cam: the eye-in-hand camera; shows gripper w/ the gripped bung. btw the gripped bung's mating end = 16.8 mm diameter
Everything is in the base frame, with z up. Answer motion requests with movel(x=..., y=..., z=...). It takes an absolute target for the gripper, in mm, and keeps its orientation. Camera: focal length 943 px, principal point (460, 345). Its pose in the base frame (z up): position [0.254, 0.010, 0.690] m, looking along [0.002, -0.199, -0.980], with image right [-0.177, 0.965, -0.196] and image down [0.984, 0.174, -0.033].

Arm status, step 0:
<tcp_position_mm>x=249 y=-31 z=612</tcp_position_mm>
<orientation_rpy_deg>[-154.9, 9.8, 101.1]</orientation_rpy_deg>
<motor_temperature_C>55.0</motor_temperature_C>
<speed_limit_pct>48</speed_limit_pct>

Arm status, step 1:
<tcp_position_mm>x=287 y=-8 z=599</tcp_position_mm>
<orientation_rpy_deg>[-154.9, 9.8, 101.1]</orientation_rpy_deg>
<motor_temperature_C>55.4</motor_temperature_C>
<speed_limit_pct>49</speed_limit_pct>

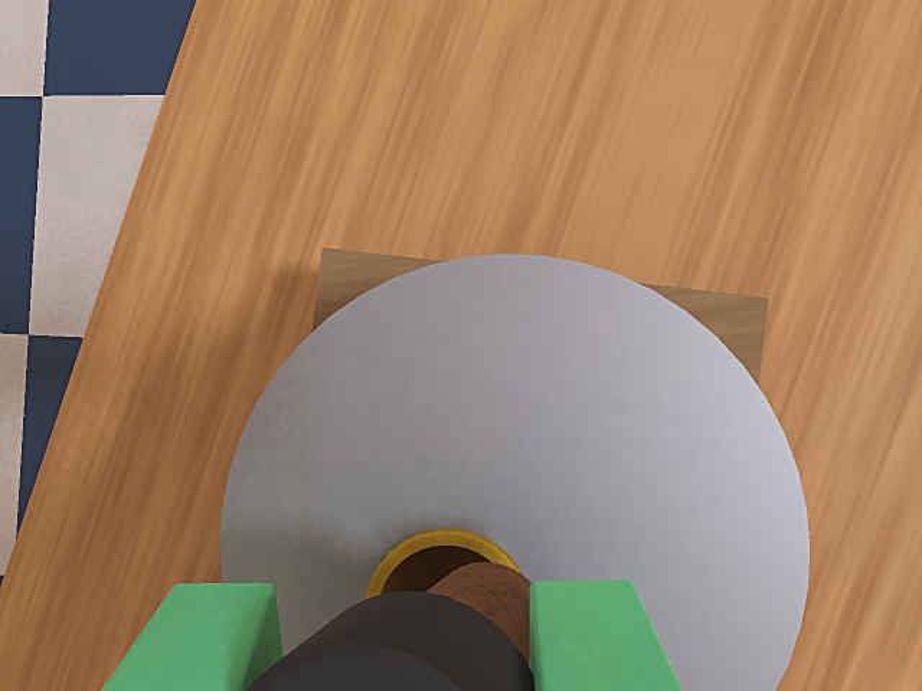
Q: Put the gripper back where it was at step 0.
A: movel(x=249, y=-31, z=612)

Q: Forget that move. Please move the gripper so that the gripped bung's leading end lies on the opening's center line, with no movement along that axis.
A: movel(x=288, y=-13, z=600)
